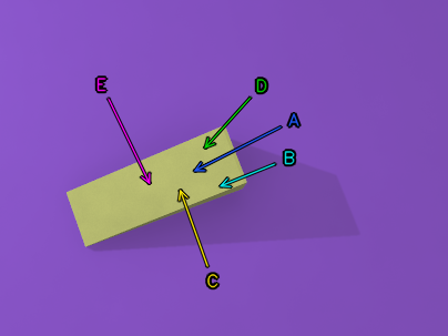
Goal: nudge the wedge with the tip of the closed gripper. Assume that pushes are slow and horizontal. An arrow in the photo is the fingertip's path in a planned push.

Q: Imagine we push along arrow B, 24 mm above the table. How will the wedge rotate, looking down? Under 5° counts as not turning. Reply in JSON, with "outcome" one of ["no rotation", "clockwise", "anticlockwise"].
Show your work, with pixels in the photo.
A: The push goes from [274, 164] to [220, 185].
In the photo, it goes mostly left.
The center of mass is at [176, 180].
The push's line passes below the center of mass.
Pushing left, below the center of mass, turns it clockwise.
Answer: {"outcome": "clockwise"}
